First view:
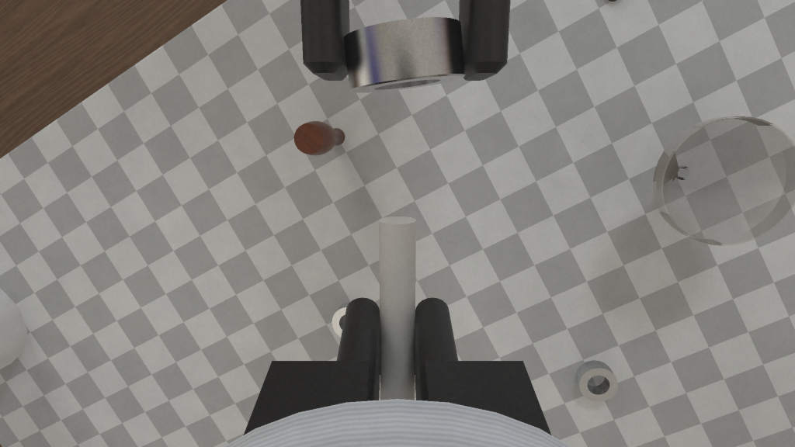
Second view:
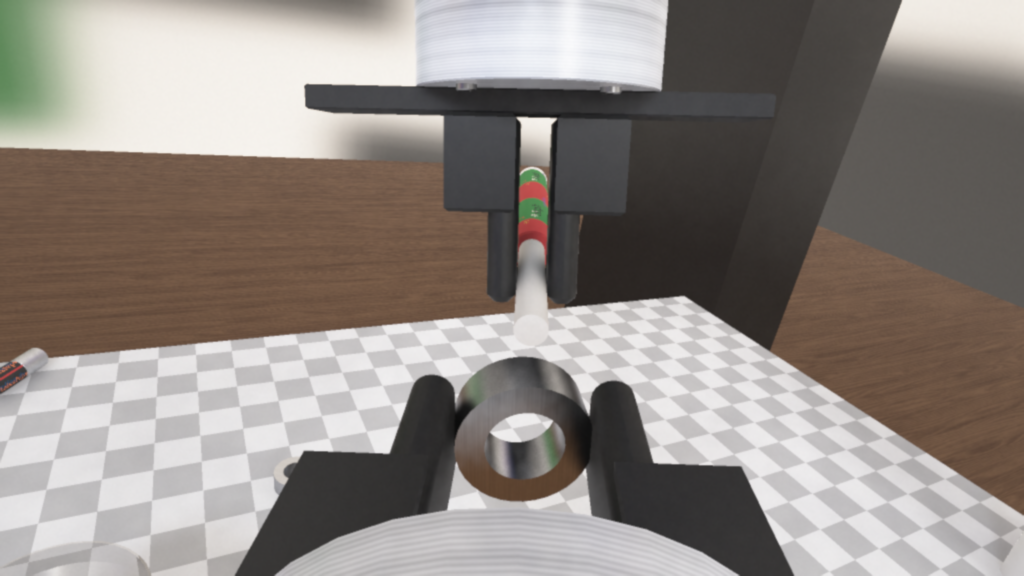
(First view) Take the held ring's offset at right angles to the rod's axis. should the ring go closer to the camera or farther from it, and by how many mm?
closer to the camera, 3 mm
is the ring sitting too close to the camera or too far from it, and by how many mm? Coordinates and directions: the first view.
too far from the camera, 3 mm
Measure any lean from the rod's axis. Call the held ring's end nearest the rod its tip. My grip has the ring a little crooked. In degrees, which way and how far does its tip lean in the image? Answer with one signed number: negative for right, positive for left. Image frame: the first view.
-7°
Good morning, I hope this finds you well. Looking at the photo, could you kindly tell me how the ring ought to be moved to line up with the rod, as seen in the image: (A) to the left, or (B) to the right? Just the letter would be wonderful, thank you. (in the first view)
A
